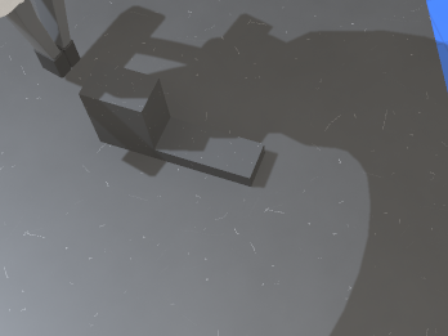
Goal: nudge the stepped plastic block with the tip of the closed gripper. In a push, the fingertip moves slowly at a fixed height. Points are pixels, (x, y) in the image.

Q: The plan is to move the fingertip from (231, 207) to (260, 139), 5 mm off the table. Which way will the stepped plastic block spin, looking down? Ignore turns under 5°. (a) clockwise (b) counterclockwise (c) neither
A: b

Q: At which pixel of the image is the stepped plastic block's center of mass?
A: (149, 121)
